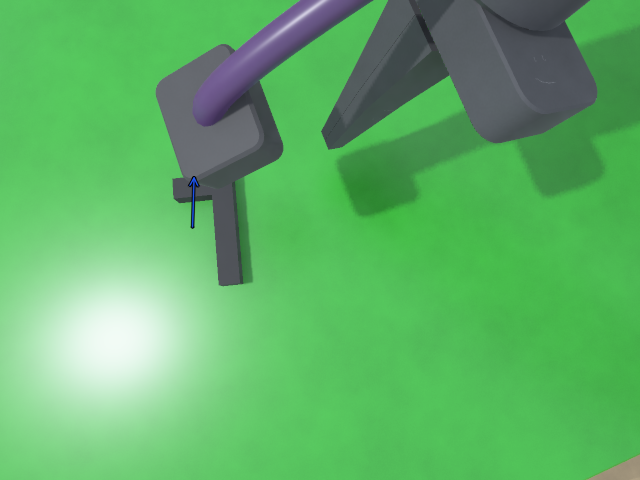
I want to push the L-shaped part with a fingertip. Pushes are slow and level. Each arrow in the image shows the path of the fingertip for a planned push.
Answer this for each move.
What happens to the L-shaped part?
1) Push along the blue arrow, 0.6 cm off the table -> It slides, and turns clockwise by about 15° (seen from above).
